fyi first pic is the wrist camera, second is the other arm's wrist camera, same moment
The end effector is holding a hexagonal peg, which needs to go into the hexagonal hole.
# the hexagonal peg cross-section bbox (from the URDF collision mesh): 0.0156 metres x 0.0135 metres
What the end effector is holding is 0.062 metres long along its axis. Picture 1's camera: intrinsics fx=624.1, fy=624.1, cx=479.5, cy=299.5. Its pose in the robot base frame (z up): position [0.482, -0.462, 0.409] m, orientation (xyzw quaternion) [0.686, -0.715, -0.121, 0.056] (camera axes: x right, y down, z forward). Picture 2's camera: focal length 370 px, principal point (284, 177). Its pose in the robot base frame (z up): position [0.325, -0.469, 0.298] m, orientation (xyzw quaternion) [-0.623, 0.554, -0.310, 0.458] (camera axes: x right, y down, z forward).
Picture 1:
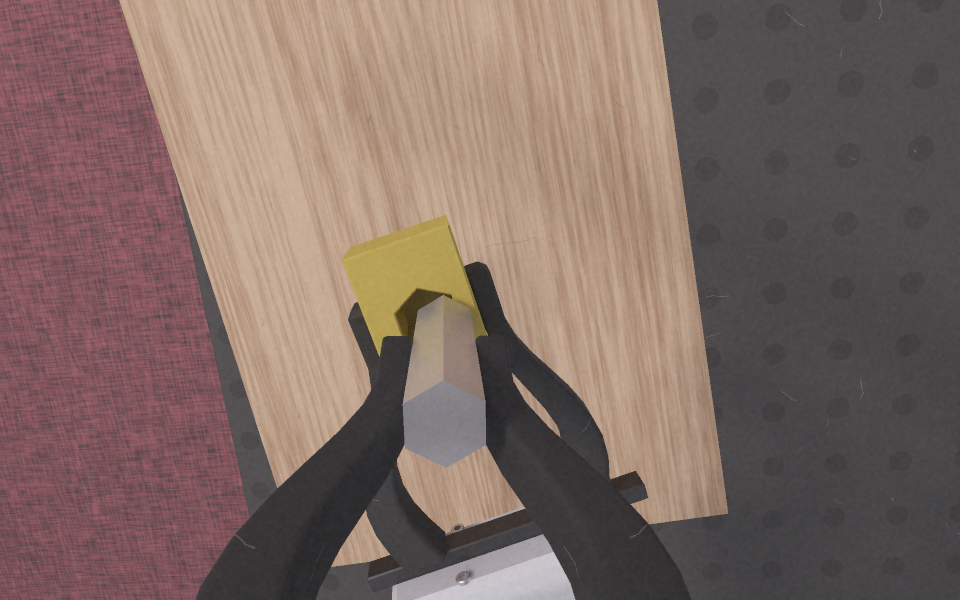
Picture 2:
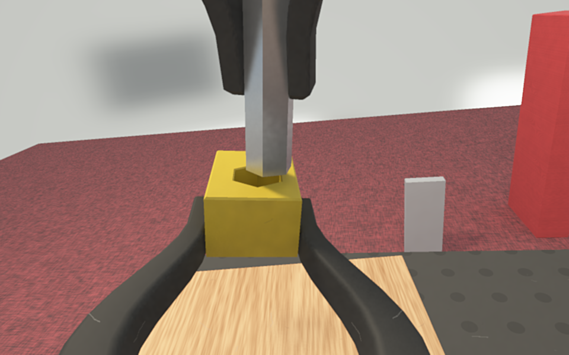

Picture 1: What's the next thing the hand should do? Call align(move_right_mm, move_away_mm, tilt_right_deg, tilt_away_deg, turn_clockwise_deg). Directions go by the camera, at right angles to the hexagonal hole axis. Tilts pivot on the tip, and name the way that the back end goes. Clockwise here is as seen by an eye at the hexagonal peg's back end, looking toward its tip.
align(-4.0, -0.4, 2, 1, -17)
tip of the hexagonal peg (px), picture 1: (444, 323)
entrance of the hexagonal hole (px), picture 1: (428, 320)
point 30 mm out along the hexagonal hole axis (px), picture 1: (430, 357)
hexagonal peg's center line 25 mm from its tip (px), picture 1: (444, 353)
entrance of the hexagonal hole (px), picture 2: (257, 174)
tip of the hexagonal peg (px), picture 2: (269, 167)
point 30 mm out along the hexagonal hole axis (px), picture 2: (259, 86)
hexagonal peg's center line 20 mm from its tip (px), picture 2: (269, 108)
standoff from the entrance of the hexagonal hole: 3.3 mm
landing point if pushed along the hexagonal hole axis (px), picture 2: (268, 176)
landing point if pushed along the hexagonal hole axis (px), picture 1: (444, 320)
